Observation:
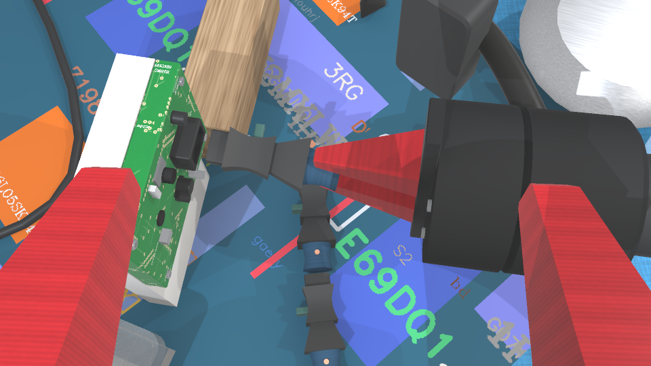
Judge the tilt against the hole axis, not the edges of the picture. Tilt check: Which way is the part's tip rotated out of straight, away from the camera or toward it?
The tip is rotated 7° toward the camera.
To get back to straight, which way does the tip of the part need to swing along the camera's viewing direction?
Away from the camera
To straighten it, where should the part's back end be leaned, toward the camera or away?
It should be leaned toward the camera.
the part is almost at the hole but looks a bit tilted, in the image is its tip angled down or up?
its tip is angled up.
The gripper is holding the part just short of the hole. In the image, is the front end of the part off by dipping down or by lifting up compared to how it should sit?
up
